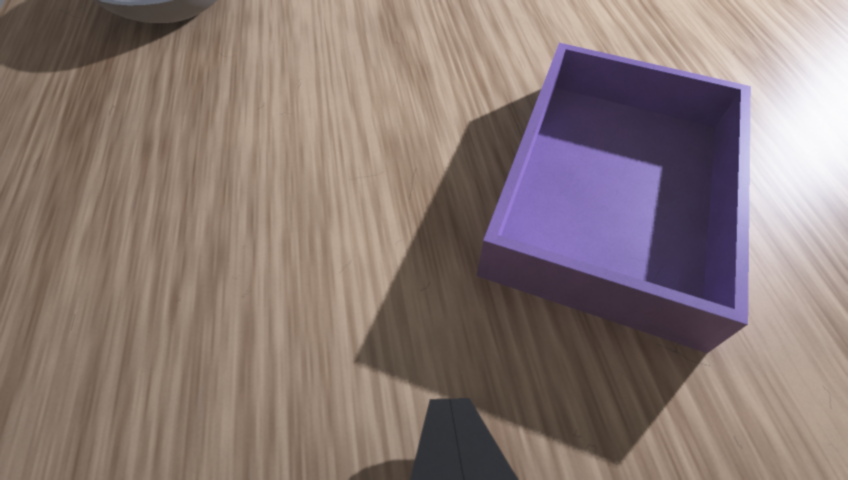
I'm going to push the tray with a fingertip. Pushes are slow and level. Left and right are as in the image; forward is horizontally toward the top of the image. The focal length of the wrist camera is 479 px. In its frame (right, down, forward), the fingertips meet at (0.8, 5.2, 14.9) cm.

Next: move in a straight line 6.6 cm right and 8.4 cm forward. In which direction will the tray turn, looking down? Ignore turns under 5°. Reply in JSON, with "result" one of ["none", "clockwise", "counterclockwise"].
{"result": "none"}
